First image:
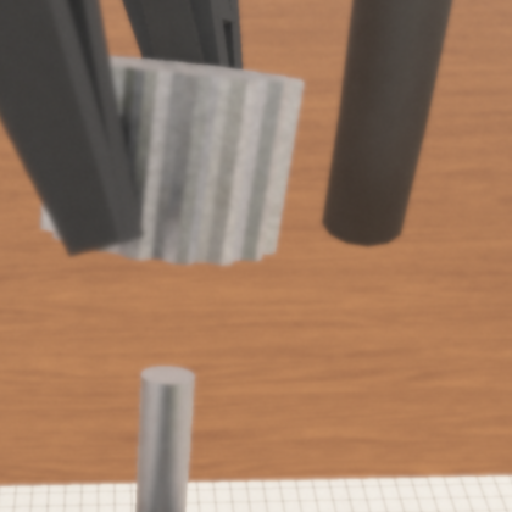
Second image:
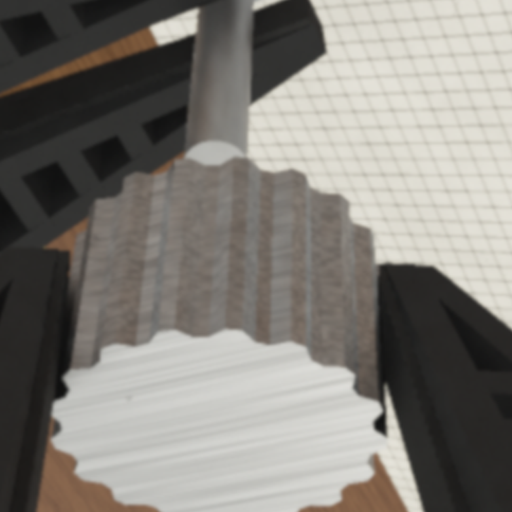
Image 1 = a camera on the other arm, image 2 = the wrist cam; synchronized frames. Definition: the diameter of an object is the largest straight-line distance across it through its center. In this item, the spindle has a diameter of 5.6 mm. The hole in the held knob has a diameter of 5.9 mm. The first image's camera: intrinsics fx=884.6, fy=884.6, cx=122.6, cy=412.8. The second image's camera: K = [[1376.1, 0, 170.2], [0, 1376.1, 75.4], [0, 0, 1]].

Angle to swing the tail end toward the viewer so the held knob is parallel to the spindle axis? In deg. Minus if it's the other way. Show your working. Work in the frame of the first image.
If it were straight, the held knob would be seen about 79° from end-on
It's seen about 78° from end-on
Its tail end leans 79 - 78 = 1° toward the viewer, so its leading end points away from the viewer
Final answer: -1
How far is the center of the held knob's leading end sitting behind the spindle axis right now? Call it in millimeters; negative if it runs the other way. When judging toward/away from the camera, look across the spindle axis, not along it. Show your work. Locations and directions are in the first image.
The first image: leading end at [157, 232], spindle at [168, 374]
The second image: leading end at [225, 263], spindle at [215, 165]
Let g be the gap along the axis, d the offset away from the first image's camera, and s the offset to the right in the first image
s ≈ -1.8 mm
In the first image it looks 14.3 mm out along the axis: 0.94 g + 0.33 d = 14.3
In the second image it looks 1.3 mm across the axis (right is positive): 0.92 d + 0.39 s = 1.3
Solving: g = 14.4 mm, d = 2.2 mm
Final answer: 2.2
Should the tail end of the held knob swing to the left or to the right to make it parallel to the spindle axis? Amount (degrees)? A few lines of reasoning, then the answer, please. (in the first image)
Leading end at [157, 232]
10 mm back along its center line: [169, 130]
If it were straight, that would be at [162, 129]
The difference has a component of 6.9 px to the right
At about 10.36 px/mm, that's 6.9 / 10.36 = 0.7 mm
Its tail end leans asin(0.7 / 10) = 4° that way, so its leading end points to the left
Final answer: left, 4°
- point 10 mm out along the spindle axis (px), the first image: [173, 281]
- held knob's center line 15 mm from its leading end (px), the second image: [216, 425]
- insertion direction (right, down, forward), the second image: [0.07, -0.61, 0.79]
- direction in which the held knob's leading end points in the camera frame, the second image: [0.07, -0.67, 0.74]
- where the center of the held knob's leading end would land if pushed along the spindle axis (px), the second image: [232, 144]
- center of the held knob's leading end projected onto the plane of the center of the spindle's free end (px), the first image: [151, 367]
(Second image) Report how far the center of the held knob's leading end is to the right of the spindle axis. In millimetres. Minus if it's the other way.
1.3
